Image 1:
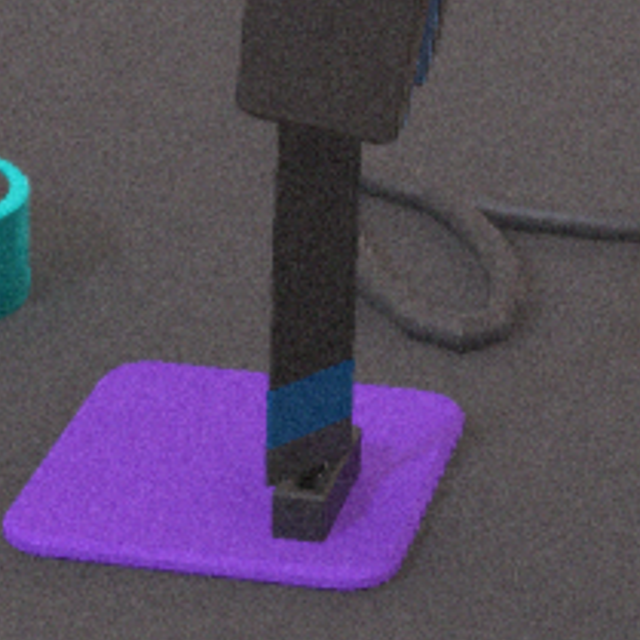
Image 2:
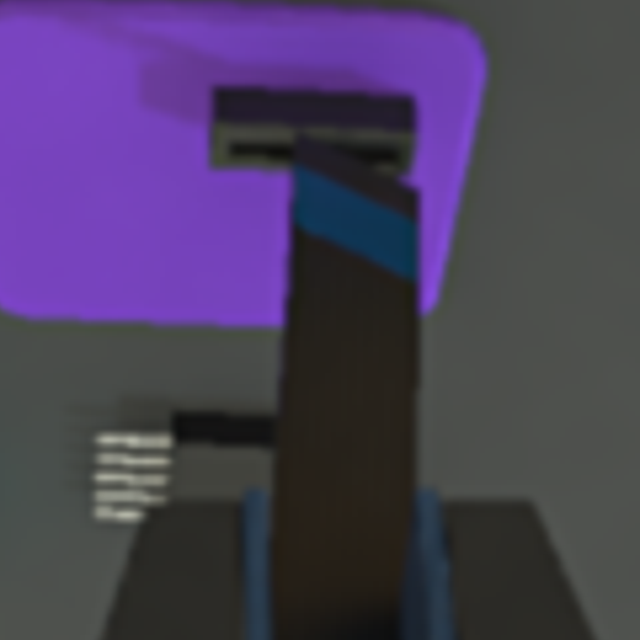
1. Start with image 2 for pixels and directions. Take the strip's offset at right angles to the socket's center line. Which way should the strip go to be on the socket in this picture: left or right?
left

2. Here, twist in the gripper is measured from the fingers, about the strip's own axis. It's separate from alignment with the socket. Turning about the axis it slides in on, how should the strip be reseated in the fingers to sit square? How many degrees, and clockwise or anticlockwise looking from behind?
30.3 degrees anticlockwise

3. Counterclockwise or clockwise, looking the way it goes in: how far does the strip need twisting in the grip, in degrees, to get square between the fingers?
counterclockwise, 30.3 degrees

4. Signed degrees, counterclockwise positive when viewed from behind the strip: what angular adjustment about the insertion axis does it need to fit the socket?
+28.0

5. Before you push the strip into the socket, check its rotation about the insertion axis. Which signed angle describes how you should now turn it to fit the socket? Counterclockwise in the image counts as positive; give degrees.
+28.0°

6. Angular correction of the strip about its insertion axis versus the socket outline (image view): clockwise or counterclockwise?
counterclockwise

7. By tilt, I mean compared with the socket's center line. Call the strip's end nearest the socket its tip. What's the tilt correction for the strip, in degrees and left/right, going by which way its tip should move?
3.2° left

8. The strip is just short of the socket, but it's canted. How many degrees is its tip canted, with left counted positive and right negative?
-3.2°
